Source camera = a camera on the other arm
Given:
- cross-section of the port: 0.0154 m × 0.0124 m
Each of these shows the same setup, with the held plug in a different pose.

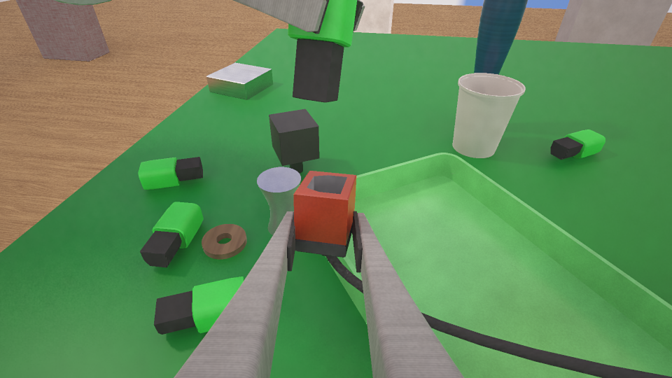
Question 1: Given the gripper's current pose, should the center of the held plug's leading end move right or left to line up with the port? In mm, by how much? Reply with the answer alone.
5 mm right
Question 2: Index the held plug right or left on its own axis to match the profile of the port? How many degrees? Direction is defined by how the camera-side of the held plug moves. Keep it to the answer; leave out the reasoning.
4 degrees right
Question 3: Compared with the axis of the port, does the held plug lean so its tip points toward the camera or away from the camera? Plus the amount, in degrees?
7 degrees toward
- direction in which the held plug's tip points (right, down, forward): [-0.12, 0.94, 0.31]

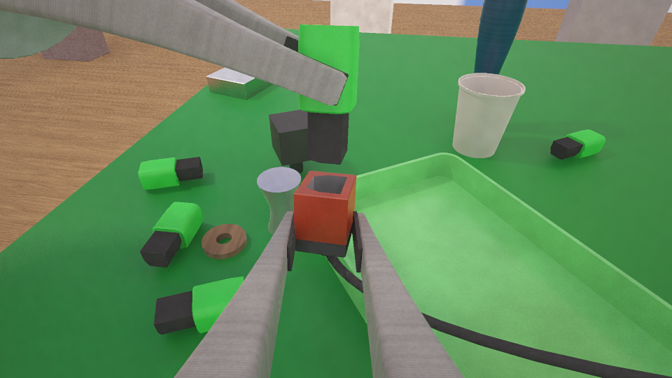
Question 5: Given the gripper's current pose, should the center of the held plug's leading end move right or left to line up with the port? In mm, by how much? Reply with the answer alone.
0 mm
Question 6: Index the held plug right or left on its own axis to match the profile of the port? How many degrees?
0 degrees
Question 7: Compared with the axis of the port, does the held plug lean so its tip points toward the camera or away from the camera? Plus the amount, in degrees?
0 degrees
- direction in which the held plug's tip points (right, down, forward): [-0.03, 0.91, 0.42]

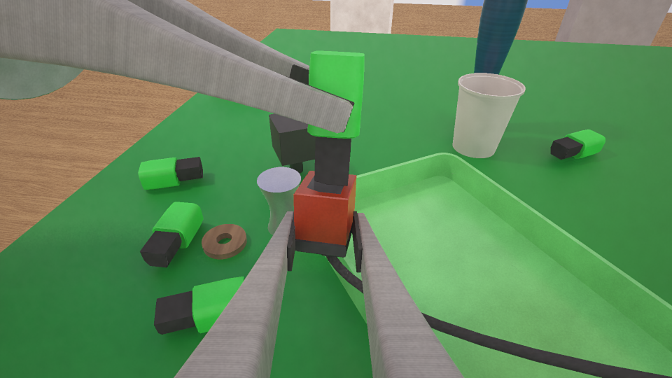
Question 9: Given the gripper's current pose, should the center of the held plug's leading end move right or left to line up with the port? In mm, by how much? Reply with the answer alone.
2 mm left
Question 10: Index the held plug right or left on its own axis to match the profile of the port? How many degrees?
6 degrees left
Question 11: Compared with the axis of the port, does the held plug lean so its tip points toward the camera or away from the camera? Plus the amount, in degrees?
1 degree toward
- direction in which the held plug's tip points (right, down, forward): [-0.05, 0.91, 0.41]

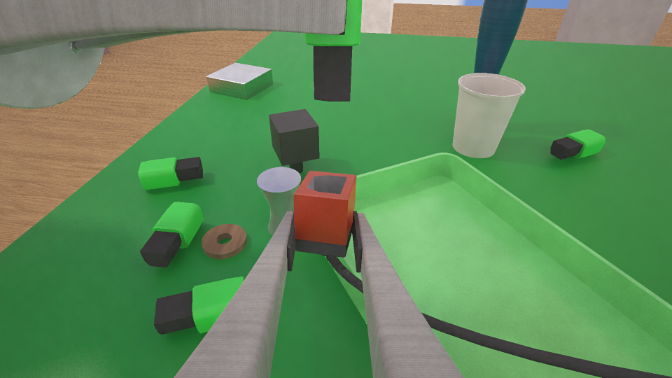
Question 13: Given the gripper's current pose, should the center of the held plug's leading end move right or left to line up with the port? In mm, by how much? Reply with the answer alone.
1 mm left
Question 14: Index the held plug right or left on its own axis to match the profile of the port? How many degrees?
15 degrees left
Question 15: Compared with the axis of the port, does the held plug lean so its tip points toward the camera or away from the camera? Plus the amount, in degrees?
4 degrees away
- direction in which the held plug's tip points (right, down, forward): [-0.02, 0.87, 0.49]

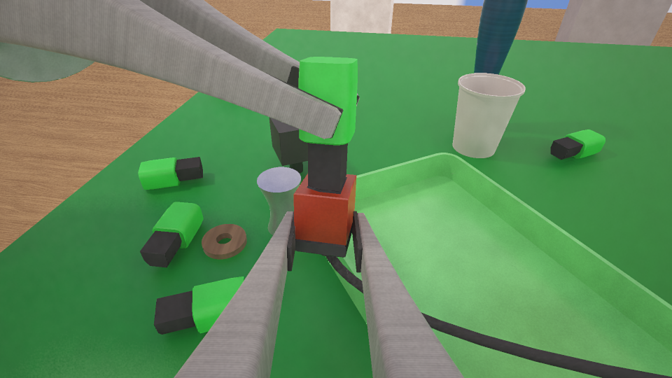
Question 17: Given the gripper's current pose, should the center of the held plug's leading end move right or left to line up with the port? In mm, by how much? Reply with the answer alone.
0 mm
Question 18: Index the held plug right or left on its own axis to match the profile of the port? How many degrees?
0 degrees
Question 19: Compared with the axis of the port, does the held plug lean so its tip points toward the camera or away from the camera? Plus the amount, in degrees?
0 degrees
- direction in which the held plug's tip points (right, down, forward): [-0.02, 0.90, 0.43]

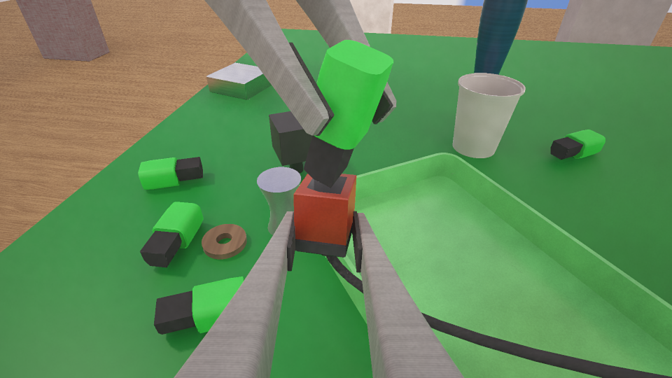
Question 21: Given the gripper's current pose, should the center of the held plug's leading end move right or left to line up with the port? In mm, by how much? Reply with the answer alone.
1 mm right
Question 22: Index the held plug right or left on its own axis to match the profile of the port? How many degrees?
11 degrees right
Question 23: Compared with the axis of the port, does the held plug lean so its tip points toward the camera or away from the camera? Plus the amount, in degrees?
17 degrees away
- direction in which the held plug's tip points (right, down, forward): [-0.26, 0.72, 0.64]
